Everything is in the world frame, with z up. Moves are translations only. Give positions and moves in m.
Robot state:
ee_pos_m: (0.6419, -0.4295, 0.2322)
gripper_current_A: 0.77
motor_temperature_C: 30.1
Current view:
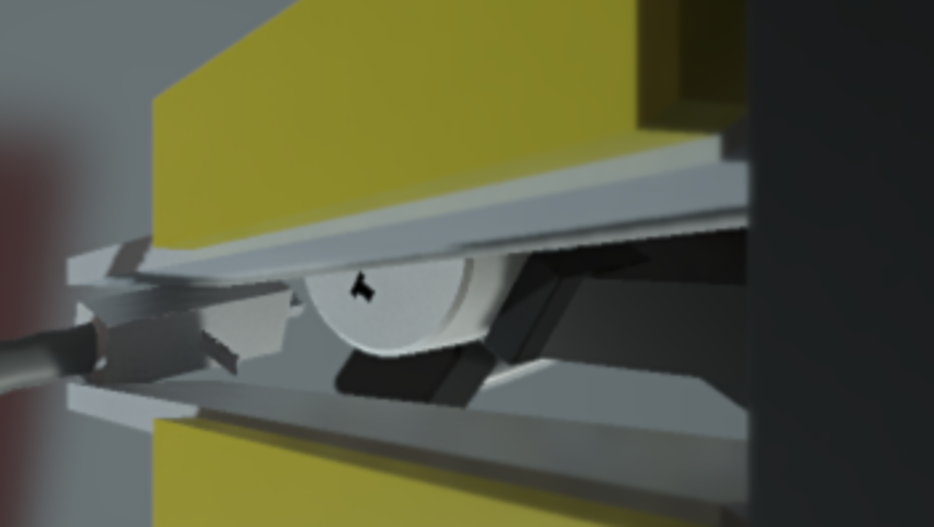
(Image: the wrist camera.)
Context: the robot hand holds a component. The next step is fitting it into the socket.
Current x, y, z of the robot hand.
(0.6419, -0.4295, 0.2322)
